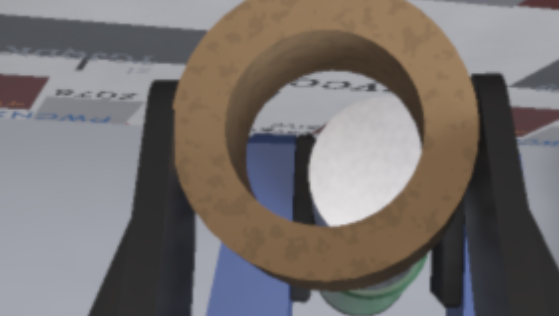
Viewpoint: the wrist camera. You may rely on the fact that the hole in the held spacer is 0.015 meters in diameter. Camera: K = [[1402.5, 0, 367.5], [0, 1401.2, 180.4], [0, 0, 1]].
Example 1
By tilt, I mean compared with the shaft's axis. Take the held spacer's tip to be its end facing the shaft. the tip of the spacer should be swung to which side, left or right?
left
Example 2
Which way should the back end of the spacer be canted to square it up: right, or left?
It should be canted right.
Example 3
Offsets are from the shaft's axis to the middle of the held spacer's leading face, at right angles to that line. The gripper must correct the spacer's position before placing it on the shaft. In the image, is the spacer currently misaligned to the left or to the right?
To the left
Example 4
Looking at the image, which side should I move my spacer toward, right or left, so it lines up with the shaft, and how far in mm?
Right, 4.9 mm
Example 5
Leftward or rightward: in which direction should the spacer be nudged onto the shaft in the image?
Rightward
